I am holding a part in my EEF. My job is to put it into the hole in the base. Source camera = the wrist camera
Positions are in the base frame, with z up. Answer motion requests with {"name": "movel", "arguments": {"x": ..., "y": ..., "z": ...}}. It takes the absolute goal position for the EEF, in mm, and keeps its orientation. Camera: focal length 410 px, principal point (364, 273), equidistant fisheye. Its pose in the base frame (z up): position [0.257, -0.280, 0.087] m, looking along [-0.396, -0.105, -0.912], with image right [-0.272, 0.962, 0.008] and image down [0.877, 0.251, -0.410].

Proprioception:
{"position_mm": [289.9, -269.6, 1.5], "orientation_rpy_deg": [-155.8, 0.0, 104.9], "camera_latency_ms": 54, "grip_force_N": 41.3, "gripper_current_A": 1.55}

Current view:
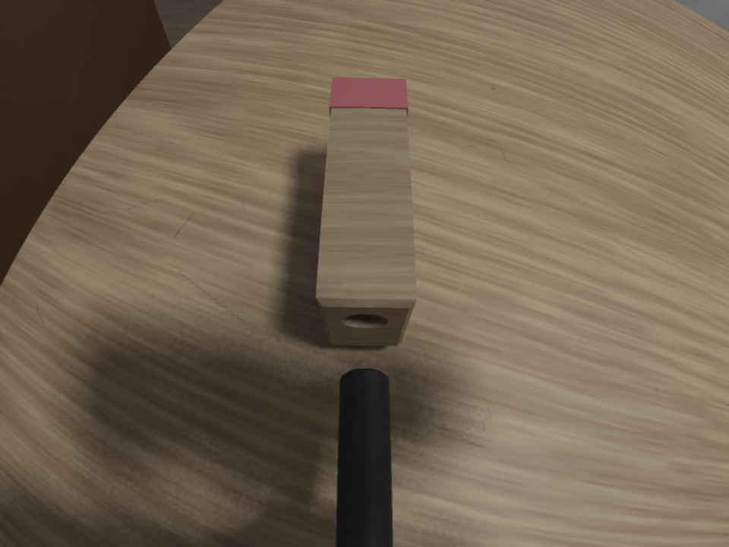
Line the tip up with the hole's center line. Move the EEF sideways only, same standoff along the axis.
{"name": "movel", "arguments": {"x": 289.9, "y": -269.6, "z": -1.4}}
